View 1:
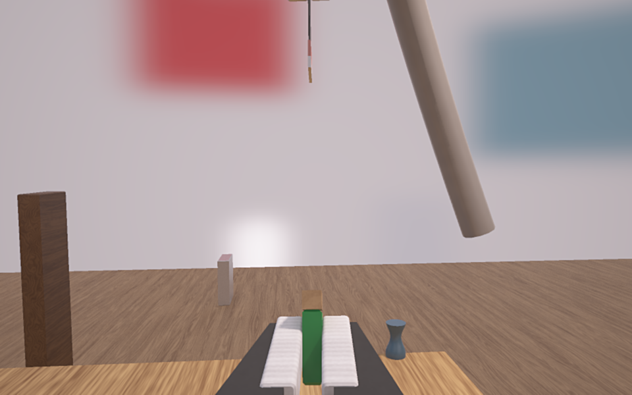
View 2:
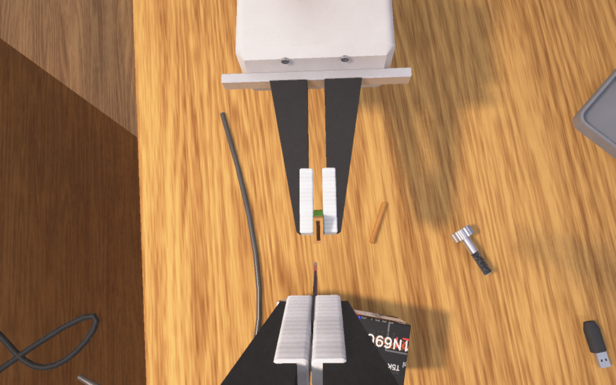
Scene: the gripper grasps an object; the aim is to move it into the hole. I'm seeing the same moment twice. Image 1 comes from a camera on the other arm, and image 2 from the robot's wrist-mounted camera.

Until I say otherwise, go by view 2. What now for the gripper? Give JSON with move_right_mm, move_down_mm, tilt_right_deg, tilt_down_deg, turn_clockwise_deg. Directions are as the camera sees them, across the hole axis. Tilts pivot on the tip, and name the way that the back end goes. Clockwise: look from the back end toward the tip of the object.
{"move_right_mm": 0.0, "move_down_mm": 0.0, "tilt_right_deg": 0, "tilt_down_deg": 0, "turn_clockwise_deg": 0}
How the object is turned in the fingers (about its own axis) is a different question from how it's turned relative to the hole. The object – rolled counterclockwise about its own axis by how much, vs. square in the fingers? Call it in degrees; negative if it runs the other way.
0
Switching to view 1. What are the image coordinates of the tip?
(310, 75)
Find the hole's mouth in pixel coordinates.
(312, 291)
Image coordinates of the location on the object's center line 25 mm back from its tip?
(309, 10)
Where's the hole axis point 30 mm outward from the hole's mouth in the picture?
(311, 191)
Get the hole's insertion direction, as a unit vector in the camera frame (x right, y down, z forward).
[0.01, 0.96, -0.28]
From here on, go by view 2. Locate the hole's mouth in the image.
(318, 230)
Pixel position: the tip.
(316, 274)
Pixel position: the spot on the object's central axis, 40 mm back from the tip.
(313, 322)
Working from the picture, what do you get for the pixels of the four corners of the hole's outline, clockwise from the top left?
(316, 221), (319, 221), (320, 240), (316, 240)
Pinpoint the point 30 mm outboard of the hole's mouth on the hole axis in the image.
(317, 246)
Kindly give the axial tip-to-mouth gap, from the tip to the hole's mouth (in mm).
70 mm
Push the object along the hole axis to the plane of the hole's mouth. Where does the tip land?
(318, 230)
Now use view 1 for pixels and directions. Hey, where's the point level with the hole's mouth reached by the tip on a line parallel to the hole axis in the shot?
(312, 291)
